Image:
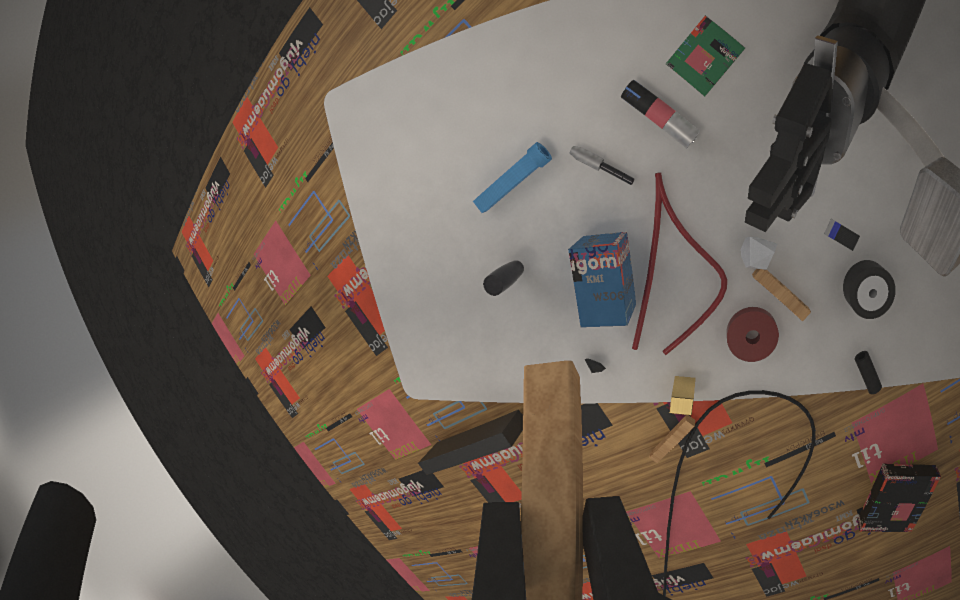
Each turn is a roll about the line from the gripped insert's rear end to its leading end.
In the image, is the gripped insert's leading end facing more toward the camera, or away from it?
away
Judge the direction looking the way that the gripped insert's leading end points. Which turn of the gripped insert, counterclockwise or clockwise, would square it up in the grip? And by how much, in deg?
20° clockwise
